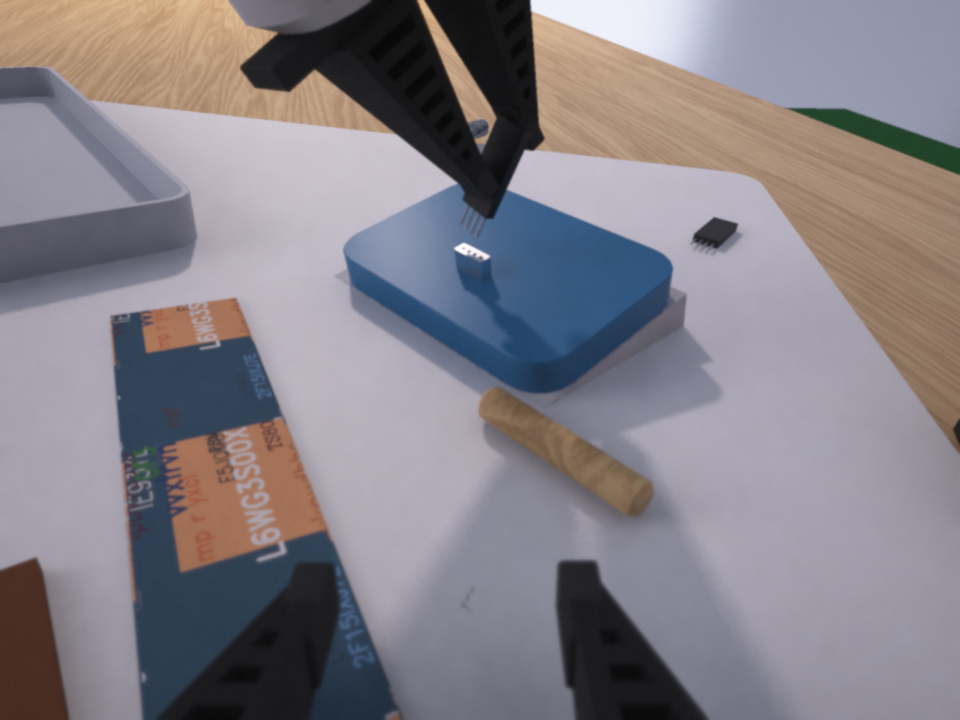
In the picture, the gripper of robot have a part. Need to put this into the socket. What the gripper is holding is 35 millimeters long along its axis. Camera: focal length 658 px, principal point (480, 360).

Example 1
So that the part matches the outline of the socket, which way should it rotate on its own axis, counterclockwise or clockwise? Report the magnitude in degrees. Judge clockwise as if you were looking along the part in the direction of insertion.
1.9° counterclockwise
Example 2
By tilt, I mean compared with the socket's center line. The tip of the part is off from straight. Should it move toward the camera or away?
away
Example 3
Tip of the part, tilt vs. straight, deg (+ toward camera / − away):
7.0°
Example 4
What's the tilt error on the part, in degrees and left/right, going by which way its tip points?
27.4° left
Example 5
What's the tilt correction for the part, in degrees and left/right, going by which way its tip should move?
27.4° right
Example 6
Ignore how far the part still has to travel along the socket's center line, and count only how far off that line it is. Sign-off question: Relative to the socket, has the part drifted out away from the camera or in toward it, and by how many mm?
Out away from the camera, 5.5 mm
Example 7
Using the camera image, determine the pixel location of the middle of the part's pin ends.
(468, 230)
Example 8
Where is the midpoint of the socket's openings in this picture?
(472, 252)
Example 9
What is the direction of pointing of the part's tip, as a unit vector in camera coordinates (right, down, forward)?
[-0.39, 0.77, 0.50]
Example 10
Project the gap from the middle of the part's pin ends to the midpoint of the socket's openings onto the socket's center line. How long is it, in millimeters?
4.6 mm
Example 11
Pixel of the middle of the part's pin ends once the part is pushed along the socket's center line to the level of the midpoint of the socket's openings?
(469, 243)
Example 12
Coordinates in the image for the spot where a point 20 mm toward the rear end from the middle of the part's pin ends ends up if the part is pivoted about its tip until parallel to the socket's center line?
(462, 169)
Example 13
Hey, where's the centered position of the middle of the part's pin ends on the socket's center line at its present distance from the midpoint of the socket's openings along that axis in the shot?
(471, 239)
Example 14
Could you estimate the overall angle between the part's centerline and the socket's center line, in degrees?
28.2
